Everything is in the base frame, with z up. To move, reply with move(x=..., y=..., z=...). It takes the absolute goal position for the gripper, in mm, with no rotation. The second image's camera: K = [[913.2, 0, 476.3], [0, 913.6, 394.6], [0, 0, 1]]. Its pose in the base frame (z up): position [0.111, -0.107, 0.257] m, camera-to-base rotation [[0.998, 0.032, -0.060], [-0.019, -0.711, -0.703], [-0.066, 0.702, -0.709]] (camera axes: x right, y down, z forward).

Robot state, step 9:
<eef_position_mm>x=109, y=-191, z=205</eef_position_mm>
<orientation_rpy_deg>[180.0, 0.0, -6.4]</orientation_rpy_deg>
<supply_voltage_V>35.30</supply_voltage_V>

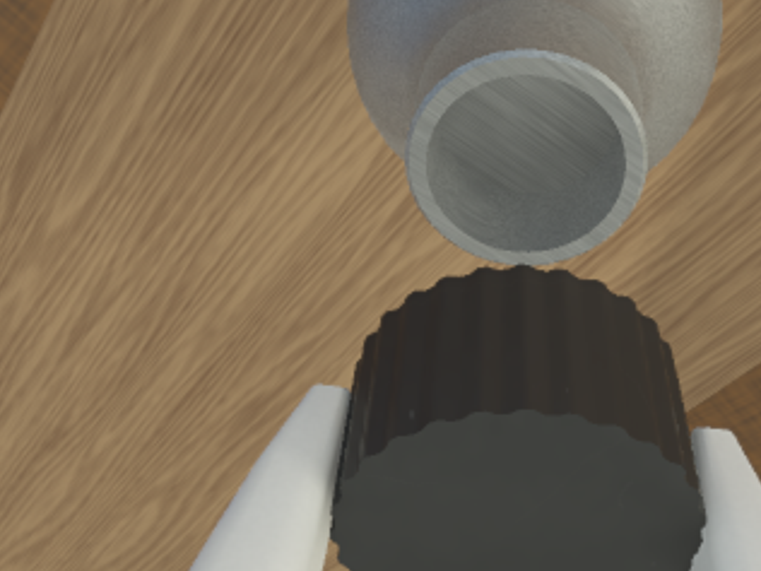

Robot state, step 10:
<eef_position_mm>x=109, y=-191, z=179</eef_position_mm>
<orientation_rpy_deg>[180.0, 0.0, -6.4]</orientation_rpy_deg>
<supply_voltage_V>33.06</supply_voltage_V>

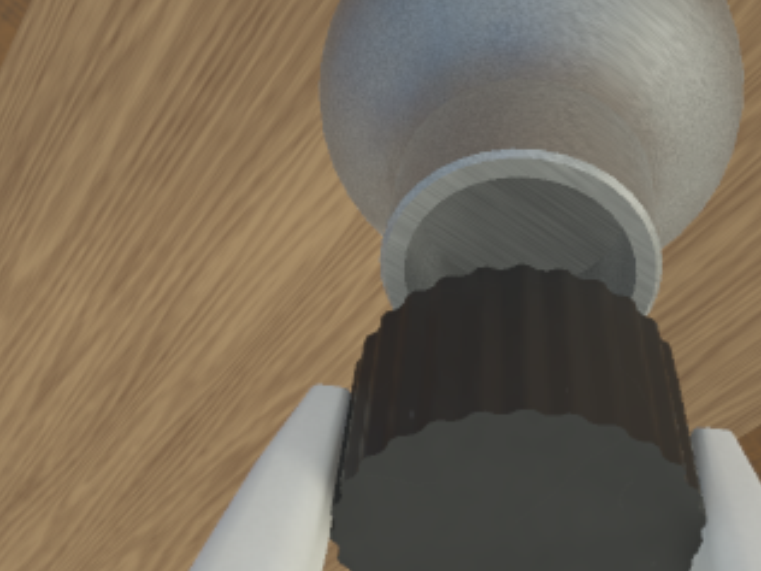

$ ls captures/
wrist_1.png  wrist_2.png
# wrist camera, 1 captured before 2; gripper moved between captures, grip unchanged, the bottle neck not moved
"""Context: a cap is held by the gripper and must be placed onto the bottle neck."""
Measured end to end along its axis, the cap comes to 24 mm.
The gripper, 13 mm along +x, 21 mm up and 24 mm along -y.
move(x=122, y=-215, z=200)
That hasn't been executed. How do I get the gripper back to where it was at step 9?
move(x=109, y=-191, z=205)
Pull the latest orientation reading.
[180.0, 0.0, -6.4]
